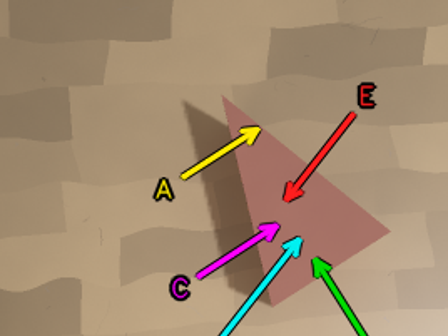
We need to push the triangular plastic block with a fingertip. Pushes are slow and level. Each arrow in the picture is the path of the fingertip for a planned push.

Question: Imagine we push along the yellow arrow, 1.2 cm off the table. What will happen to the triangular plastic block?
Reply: It slides, and turns clockwise by about 30° (seen from above).
